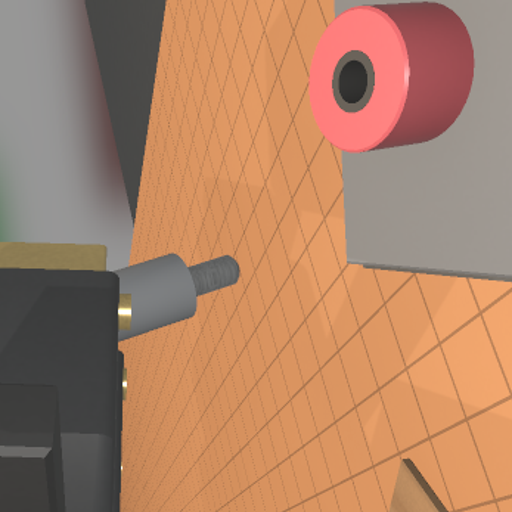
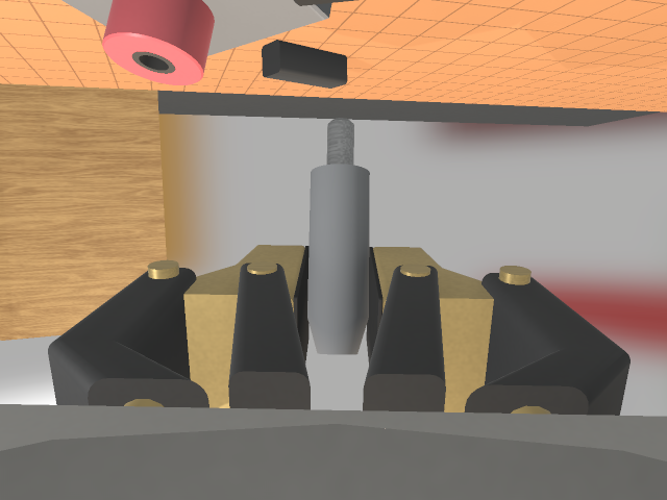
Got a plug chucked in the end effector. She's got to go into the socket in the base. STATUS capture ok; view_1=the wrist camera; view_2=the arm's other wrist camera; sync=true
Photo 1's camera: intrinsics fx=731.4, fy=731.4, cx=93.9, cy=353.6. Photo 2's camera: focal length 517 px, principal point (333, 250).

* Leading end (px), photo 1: (234, 268)
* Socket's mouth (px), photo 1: (352, 82)
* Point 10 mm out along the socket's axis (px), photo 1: (295, 88)
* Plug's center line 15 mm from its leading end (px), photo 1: (160, 292)
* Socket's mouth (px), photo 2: (153, 62)
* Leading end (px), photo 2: (341, 121)
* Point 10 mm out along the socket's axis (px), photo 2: (143, 109)
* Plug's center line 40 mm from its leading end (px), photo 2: (338, 317)
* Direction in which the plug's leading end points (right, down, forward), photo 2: [0.02, -0.99, 0.15]
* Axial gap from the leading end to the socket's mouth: 4.2 mm
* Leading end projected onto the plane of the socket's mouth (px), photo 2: (344, 102)
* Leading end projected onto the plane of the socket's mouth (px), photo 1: (253, 264)

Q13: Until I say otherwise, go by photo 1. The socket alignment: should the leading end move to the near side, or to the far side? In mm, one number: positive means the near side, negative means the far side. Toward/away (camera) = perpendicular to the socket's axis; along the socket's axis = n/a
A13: 29.1

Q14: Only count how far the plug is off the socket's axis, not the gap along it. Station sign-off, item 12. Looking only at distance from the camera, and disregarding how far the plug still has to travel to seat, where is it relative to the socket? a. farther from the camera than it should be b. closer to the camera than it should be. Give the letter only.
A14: a

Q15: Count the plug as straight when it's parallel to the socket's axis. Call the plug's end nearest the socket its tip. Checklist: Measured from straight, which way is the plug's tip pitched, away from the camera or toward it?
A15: The tip is pitched 5° toward the camera.

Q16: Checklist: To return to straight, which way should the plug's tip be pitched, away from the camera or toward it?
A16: The tip should be pitched 5° away from the camera.

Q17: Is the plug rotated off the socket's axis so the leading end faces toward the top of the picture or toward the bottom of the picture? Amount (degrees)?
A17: Up, 6°
